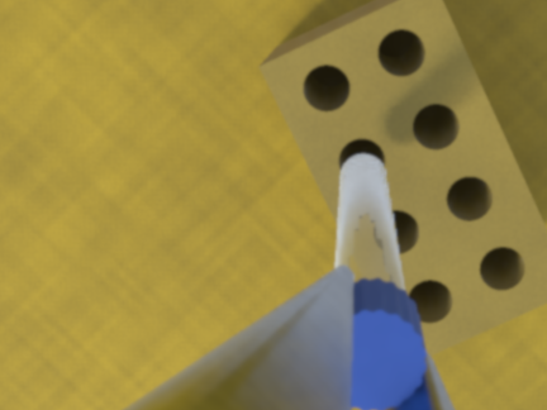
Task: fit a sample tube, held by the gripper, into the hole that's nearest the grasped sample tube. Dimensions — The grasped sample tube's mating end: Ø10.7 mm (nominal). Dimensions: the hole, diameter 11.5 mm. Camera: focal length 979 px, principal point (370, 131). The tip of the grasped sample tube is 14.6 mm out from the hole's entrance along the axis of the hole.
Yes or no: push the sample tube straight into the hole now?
Yes. It's lined up and straight, so slide it straight in.
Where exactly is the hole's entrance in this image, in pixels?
(362, 161)
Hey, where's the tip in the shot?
(363, 175)
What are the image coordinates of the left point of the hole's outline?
(338, 161)
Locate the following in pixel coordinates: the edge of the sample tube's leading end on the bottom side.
(363, 195)
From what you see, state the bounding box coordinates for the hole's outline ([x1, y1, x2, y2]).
[338, 138, 385, 184]
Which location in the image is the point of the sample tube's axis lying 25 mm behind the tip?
(364, 201)
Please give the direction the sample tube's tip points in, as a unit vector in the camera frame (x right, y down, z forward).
[-0.02, -0.17, 0.99]
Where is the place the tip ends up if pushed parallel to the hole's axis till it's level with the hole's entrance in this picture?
(362, 162)
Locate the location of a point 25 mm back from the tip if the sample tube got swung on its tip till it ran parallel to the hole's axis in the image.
(364, 202)
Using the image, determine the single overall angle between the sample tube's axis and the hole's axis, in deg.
0.3
